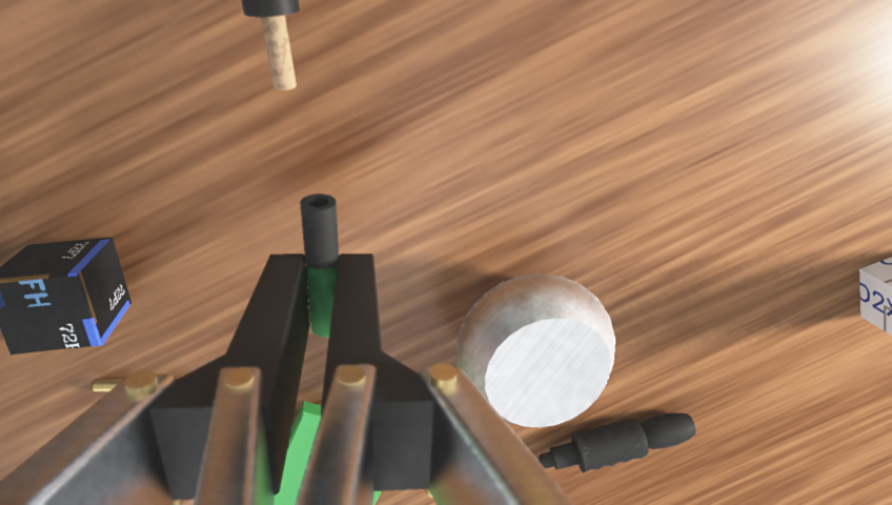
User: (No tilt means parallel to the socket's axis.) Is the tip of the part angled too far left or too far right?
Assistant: Too far right

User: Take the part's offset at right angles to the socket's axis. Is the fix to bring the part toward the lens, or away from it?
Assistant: Toward the lens, 5 mm.

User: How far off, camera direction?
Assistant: 5 mm too far from the camera.

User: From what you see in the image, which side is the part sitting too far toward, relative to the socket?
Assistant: The left
